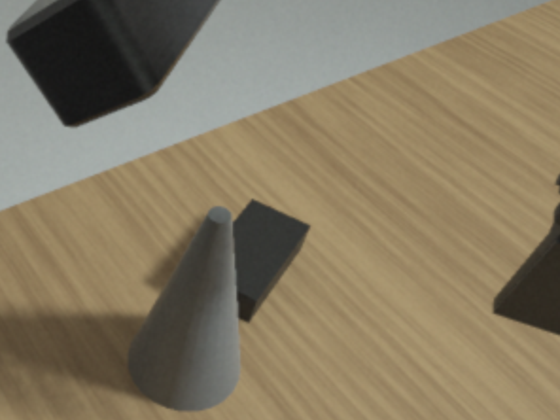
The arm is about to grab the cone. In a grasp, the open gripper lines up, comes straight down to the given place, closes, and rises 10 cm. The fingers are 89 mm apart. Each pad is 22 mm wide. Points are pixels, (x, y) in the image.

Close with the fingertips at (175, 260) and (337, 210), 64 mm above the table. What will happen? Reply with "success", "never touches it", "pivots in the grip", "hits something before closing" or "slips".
hits something before closing
